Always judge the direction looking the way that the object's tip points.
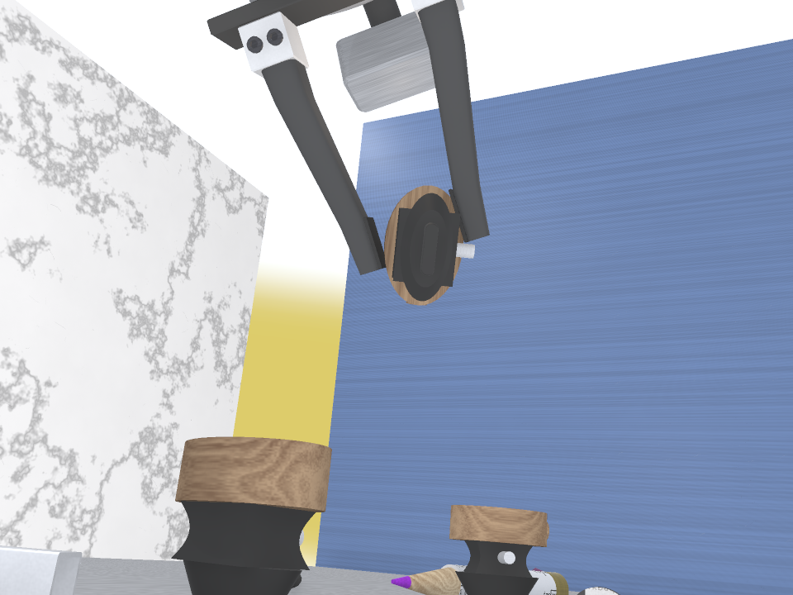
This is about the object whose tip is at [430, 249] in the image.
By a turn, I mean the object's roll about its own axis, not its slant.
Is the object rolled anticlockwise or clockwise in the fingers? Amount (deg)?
Anticlockwise, 24°
